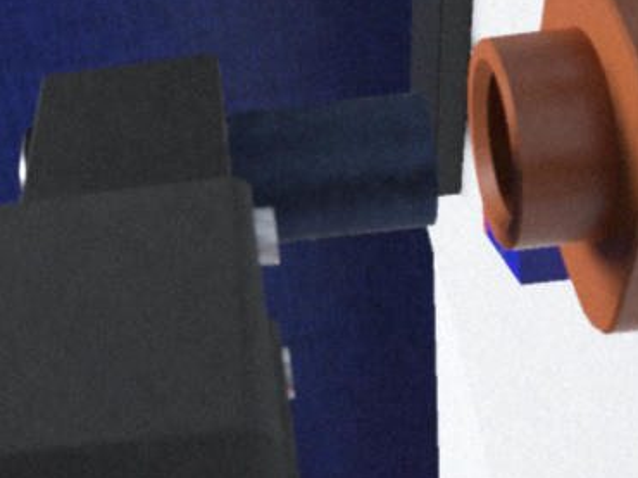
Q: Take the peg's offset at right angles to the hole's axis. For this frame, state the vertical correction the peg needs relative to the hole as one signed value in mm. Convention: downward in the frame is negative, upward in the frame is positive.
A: +0.8 mm

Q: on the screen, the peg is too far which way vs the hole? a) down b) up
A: a

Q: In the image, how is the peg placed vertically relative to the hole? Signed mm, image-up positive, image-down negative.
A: -0.8 mm
